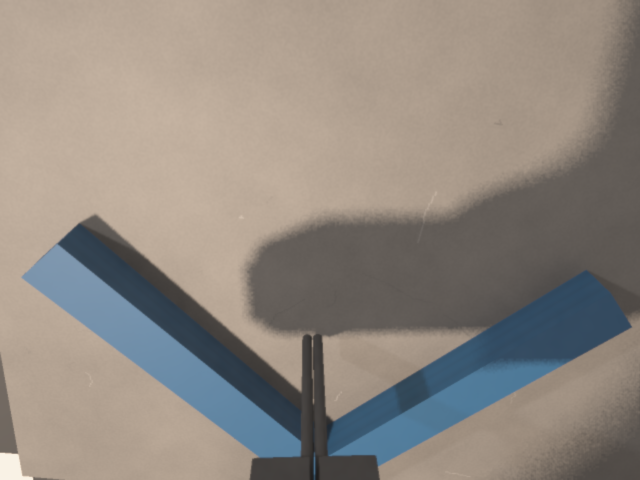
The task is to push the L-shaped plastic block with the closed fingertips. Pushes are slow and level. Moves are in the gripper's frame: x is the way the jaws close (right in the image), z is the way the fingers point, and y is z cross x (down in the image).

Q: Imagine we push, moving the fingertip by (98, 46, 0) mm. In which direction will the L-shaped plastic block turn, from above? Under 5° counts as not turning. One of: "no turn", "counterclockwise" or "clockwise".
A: clockwise
